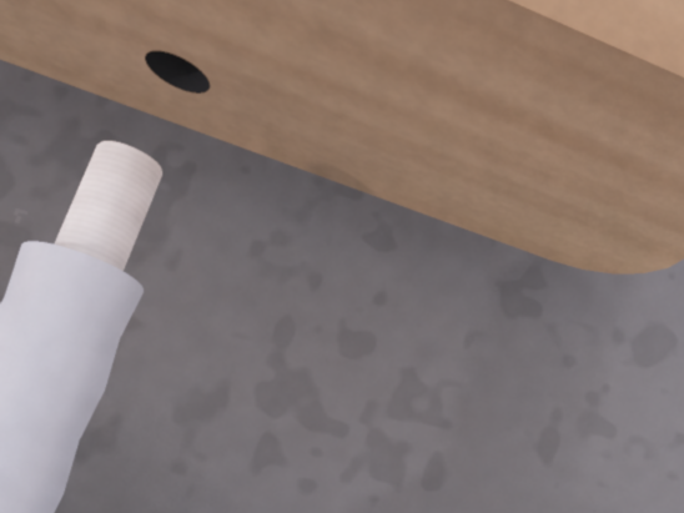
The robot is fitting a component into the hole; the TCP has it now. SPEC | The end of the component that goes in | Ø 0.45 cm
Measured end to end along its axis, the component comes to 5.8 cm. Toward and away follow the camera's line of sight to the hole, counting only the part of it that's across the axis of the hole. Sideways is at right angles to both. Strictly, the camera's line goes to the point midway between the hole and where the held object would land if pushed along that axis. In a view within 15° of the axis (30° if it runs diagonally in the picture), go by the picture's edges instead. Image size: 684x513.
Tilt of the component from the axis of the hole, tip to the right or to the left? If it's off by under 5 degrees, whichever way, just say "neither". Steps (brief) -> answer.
Tip at (130, 158)
20 mm back along its center line: (24, 411)
If it were straight, that would be at (22, 410)
The difference has a component of 2.8 px to the right
At about 17.27 px/mm, that's 2.8 / 17.27 = 0.2 mm
Its rear end leans asin(0.2 / 20) = 1° that way, so its tip points to the left
Answer: neither
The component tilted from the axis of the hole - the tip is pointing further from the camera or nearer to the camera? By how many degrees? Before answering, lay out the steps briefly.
If it were straight, the component would be seen about 67° from end-on
It's seen about 69° from end-on
Its rear end leans 69 - 67 = 2° further from the camera, so its tip points nearer to the camera
Answer: nearer, 2 degrees
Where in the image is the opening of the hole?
(177, 72)
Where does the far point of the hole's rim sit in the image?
(172, 85)
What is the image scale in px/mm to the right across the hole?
15.1
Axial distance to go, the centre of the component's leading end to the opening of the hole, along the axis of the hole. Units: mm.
8.1 mm
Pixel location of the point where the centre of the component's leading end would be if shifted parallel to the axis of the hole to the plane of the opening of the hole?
(169, 68)
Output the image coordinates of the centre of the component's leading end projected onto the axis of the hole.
(139, 162)
